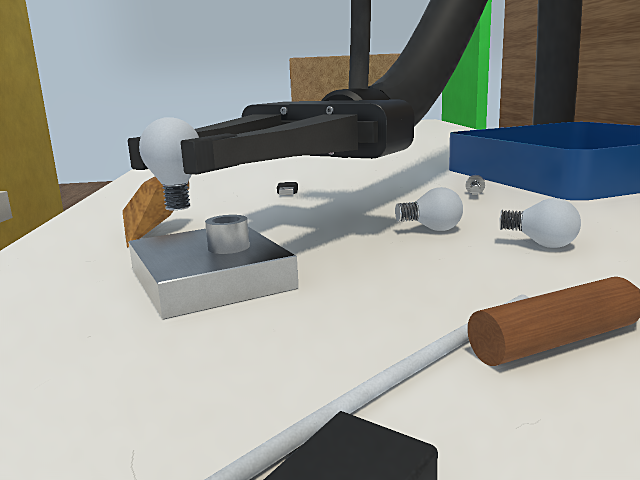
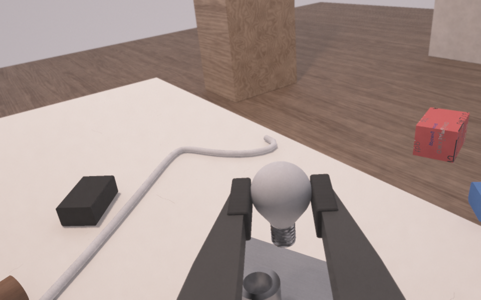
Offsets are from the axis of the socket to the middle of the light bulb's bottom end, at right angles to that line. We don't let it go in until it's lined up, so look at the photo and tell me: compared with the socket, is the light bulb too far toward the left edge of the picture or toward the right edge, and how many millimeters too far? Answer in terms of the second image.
Toward the right edge, 13 mm

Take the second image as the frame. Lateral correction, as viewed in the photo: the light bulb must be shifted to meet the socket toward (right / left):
Left

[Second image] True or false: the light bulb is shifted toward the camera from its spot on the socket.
False

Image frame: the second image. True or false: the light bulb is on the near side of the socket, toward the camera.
False

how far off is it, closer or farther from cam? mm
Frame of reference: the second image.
farther, 18 mm
